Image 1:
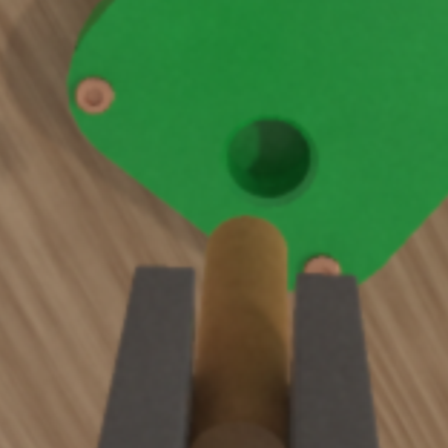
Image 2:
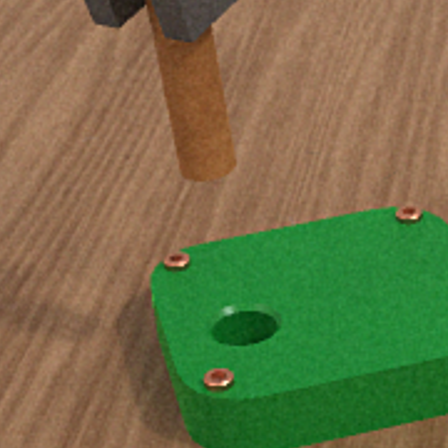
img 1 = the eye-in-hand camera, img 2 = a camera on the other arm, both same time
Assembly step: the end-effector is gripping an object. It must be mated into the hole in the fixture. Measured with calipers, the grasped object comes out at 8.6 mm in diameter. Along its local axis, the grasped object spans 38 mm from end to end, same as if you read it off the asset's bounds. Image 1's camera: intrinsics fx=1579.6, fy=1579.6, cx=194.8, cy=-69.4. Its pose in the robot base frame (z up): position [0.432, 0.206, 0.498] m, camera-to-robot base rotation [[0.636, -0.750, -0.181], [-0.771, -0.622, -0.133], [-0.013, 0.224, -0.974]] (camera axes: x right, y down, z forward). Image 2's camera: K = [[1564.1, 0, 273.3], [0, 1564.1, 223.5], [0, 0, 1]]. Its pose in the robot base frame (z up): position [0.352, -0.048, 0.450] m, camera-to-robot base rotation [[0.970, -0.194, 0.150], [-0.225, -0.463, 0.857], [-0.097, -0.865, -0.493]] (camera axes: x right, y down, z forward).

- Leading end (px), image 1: [246, 253]
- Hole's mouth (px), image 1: [269, 161]
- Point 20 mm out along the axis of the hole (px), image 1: [275, 228]
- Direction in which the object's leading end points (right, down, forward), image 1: [0.05, -0.26, 0.96]
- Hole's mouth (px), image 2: [243, 324]
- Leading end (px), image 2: [208, 167]
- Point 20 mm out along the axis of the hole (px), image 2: [229, 213]
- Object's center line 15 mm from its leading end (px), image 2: [190, 76]
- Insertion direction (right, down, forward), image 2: [0.10, 0.86, 0.49]
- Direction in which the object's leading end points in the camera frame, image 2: [0.15, 0.86, 0.50]
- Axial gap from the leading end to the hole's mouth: 26.9 mm
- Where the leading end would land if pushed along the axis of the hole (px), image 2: [228, 317]
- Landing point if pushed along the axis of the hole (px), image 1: [242, 159]

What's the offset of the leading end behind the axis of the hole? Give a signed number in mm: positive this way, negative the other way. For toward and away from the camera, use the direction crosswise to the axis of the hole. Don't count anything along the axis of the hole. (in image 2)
2.4

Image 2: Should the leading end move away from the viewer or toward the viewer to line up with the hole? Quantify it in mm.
Toward, 2.4 mm

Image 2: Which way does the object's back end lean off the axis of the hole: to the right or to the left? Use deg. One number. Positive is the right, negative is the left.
-3

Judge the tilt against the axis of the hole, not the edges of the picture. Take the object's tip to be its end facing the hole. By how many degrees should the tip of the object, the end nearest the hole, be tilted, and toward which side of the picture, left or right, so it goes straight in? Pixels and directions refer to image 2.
3° to the left

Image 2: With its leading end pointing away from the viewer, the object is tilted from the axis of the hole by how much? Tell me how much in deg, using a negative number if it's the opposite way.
0

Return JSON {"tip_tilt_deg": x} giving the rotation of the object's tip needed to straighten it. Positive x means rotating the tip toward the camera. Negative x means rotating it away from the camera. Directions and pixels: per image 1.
{"tip_tilt_deg": -2}

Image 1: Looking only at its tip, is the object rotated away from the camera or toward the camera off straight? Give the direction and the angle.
Toward the camera, 2°
